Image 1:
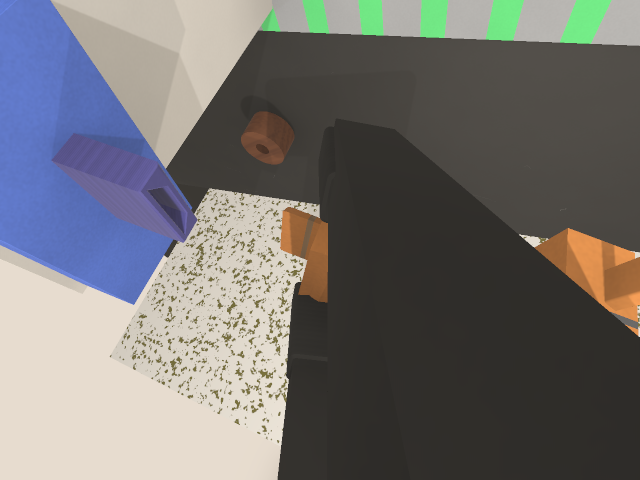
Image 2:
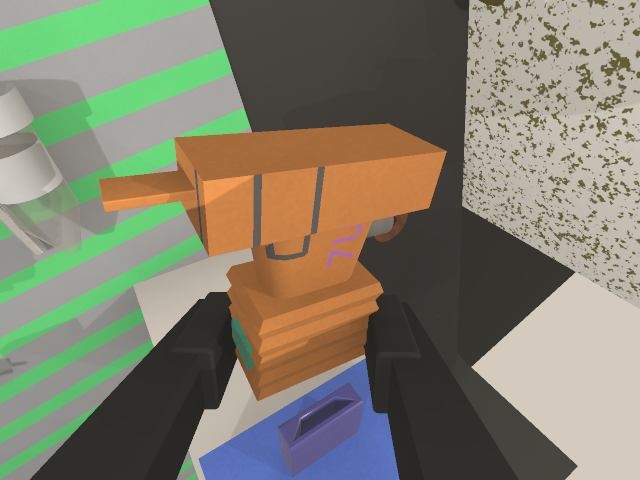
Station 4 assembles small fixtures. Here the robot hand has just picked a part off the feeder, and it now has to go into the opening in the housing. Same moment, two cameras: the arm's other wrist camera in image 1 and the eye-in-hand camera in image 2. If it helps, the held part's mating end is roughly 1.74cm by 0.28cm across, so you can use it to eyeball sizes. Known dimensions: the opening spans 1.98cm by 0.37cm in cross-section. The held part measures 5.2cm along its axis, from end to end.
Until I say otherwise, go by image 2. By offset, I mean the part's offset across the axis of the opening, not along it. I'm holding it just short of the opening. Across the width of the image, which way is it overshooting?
To the left.
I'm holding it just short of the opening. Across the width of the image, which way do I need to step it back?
To the right.
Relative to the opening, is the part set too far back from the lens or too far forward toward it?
Too far forward toward the lens, 1.8 mm.
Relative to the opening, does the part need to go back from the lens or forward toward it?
Back from the lens, 1.8 mm.
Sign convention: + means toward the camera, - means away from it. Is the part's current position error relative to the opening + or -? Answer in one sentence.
The error is +.
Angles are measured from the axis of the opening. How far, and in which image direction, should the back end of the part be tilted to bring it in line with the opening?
5° to the left
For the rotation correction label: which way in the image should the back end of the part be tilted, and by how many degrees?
Left, 5°
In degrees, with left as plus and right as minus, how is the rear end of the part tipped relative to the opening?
-5°
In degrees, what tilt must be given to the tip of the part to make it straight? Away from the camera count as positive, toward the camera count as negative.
+5°
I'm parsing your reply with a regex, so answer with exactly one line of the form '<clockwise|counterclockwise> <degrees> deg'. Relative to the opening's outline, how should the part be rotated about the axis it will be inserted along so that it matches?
counterclockwise 3 deg
